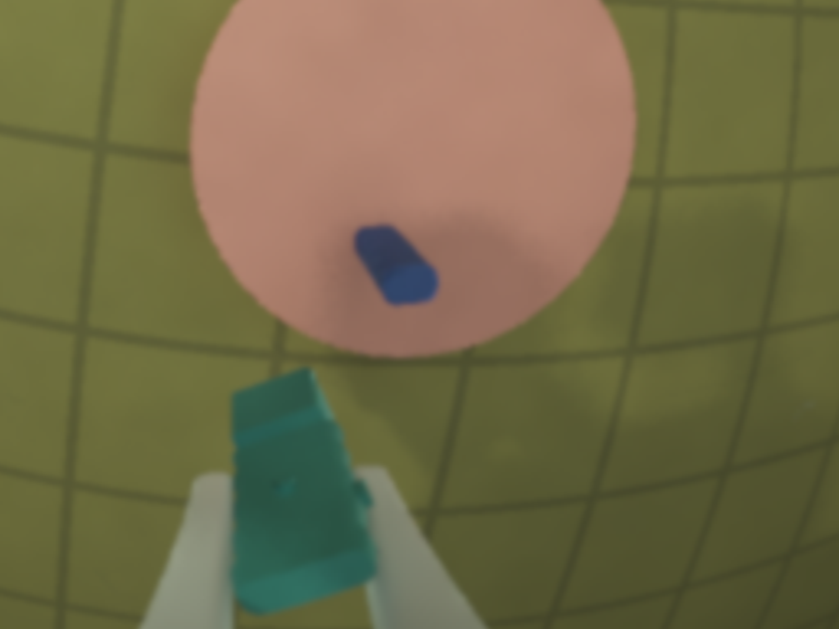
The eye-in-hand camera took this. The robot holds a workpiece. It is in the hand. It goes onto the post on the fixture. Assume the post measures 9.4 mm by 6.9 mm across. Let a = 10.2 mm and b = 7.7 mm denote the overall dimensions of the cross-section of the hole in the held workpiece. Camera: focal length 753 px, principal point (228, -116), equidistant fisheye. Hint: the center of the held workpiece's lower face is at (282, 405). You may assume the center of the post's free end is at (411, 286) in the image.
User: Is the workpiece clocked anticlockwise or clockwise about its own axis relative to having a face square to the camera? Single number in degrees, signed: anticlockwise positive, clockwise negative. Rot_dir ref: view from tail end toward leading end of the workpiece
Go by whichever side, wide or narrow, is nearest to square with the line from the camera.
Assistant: +15

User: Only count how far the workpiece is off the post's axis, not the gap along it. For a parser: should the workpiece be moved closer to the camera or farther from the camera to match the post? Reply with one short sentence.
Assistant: It should be moved closer to the camera.

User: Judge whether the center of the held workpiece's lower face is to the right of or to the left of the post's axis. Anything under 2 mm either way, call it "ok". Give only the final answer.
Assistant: left

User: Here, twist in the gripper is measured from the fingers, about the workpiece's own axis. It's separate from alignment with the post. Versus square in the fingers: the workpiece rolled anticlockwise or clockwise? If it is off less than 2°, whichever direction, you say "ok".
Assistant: anticlockwise

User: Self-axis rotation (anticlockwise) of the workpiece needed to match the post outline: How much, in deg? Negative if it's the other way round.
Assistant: -21

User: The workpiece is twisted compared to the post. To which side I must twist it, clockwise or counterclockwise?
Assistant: Clockwise

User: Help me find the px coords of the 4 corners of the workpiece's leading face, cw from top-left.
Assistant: (230, 392), (309, 363), (333, 416), (255, 444)

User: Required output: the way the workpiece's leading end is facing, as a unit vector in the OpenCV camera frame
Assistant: [0.01, 0.22, 0.97]

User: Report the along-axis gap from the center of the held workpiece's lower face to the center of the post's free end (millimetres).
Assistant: 0.2

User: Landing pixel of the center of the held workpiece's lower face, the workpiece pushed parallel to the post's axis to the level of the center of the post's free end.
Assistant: (282, 405)
